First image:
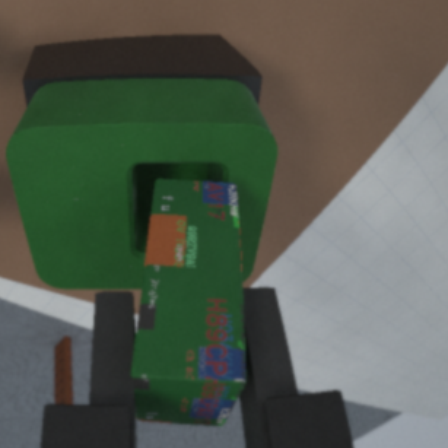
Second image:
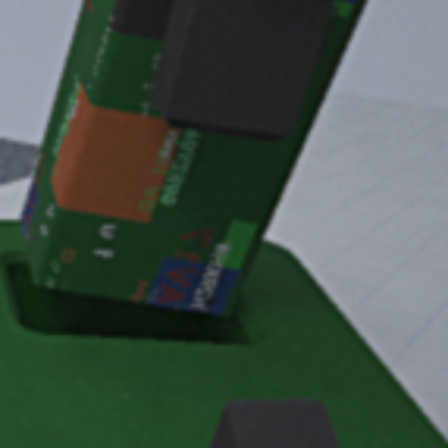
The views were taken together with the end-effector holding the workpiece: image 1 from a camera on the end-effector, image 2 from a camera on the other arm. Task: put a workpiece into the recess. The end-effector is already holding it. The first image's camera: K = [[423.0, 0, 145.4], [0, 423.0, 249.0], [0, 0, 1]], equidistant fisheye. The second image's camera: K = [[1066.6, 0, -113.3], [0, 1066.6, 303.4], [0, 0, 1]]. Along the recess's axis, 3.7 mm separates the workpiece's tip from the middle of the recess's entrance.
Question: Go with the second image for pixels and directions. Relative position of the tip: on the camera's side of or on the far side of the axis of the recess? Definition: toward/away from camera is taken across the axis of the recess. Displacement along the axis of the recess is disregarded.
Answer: far side
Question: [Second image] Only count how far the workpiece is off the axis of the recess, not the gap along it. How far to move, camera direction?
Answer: 6 mm toward the camera.
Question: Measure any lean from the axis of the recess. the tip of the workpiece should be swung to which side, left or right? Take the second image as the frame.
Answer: right
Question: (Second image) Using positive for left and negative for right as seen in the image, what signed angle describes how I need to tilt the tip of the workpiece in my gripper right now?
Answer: -8°
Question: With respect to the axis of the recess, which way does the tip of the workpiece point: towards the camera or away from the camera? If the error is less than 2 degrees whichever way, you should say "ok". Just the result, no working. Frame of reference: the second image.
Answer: away
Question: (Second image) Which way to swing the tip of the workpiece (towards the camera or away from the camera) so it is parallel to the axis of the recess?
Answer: towards
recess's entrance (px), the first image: (176, 214)
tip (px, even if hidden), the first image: (192, 220)
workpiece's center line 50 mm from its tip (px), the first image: (188, 334)
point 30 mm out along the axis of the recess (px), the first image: (181, 270)
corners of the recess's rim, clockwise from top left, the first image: (131, 166), (225, 165), (213, 255), (135, 256)
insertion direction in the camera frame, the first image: [0.00, -0.69, 0.72]
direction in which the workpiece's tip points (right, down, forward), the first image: [0.10, -0.77, 0.63]
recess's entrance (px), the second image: (125, 294)
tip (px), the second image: (120, 265)
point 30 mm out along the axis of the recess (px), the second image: (152, 156)
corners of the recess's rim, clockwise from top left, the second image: (5, 252), (211, 264), (261, 341), (25, 328)
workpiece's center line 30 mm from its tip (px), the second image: (167, 135)
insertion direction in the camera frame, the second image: [-0.07, 0.88, 0.47]
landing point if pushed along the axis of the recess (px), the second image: (117, 280)
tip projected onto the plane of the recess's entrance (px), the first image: (192, 214)
